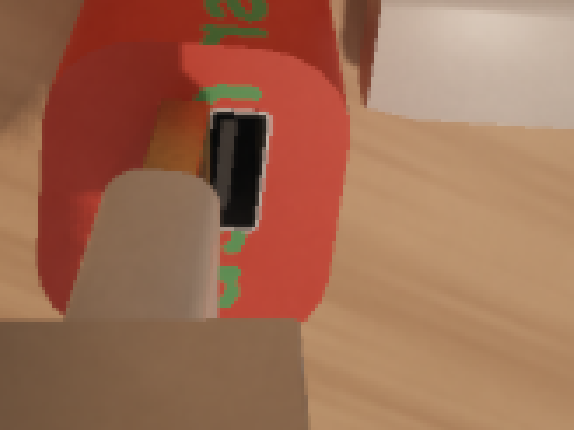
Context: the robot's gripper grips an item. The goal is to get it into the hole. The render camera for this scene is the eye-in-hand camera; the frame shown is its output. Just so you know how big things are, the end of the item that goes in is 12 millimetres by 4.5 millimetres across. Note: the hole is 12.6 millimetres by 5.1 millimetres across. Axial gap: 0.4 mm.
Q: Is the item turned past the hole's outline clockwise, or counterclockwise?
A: counterclockwise

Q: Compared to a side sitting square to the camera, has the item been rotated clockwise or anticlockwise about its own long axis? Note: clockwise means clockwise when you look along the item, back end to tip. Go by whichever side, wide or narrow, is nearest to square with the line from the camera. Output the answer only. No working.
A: Anticlockwise

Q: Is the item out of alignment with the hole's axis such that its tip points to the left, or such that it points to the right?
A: Right

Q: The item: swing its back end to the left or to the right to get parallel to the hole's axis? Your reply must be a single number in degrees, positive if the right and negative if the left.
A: 4

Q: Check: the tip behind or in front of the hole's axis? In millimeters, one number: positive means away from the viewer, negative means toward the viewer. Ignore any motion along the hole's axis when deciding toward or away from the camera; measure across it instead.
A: -2
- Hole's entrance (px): (234, 171)
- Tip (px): (185, 154)
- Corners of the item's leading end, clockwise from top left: (160, 97), (211, 100), (209, 209), (161, 206)
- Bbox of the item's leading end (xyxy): [160, 97, 211, 209]
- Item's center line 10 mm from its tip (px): (167, 242)
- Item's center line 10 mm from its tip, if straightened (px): (175, 240)
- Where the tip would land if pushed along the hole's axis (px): (186, 151)
